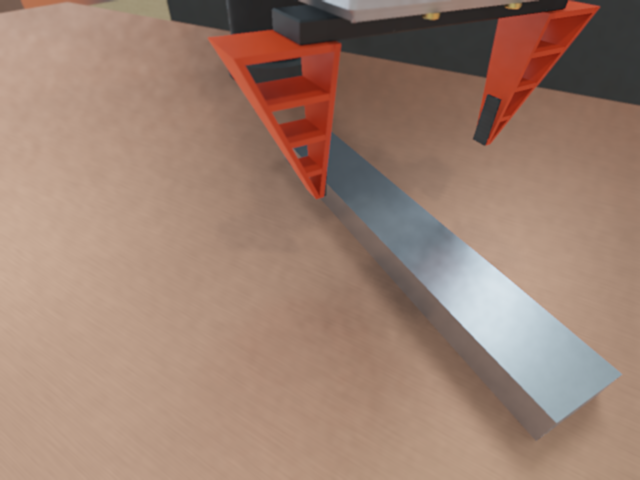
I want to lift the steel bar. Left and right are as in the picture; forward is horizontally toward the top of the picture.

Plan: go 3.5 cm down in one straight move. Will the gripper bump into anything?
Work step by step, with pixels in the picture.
Path of the gripper's tip: (407, 164) to (395, 225)
Height above the table: 4.7 cm to 1.2 cm
Nothing is in the way.
Answer: No
